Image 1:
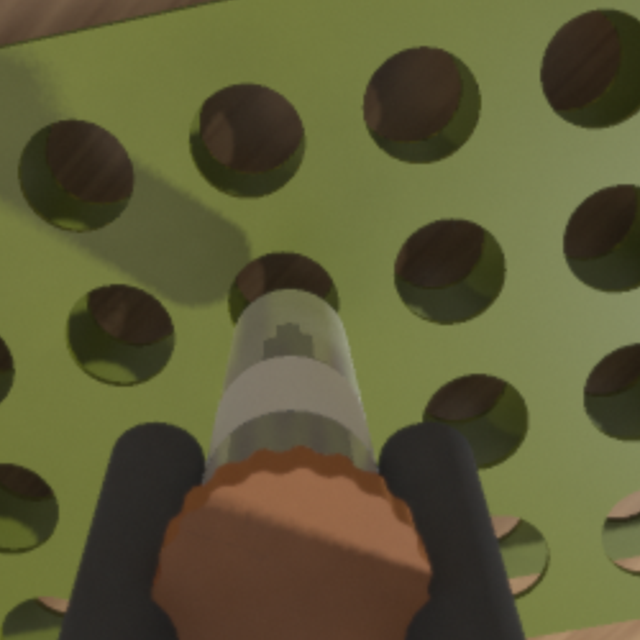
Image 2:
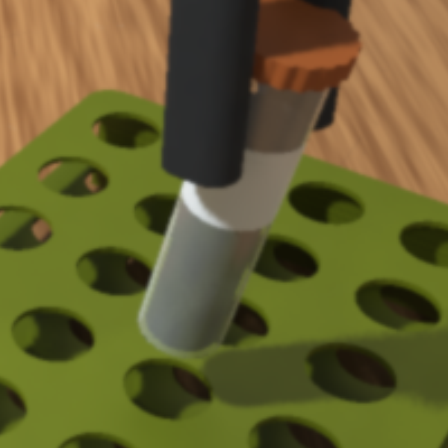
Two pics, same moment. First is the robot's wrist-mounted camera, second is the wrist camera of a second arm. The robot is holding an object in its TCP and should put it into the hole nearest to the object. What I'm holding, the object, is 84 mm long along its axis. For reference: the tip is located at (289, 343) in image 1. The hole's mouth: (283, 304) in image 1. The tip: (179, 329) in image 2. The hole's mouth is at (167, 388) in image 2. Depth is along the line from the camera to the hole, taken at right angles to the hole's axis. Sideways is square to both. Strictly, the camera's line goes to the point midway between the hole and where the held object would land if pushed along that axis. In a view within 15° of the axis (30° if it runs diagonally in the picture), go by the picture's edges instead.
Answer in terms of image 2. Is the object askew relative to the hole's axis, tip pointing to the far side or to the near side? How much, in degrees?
far side, 4°
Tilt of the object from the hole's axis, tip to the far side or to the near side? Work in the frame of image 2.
far side
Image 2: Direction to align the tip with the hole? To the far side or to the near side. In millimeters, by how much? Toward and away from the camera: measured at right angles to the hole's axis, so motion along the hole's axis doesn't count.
far side, 1.3 mm
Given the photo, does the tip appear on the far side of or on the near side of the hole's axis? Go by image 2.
near side
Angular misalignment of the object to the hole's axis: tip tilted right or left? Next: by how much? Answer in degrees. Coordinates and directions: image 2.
left, 6°
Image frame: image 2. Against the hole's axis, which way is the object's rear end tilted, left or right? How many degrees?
right, 6°
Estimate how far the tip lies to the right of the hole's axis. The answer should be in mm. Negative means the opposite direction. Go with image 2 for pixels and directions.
-0.2
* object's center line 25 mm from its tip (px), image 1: (290, 389)
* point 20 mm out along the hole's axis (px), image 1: (282, 344)
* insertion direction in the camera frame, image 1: [0.00, -0.28, 0.96]
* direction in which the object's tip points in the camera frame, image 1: [-0.01, -0.16, 0.99]
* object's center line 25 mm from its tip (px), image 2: (208, 254)
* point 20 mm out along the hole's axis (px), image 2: (180, 328)
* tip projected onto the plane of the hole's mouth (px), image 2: (166, 391)
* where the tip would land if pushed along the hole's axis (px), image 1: (289, 302)
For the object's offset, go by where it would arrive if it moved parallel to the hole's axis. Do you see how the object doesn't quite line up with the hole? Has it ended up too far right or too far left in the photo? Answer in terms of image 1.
It's ended up too far right.
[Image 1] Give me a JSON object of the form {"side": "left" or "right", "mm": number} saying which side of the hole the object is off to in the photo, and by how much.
{"side": "right", "mm": 1.2}
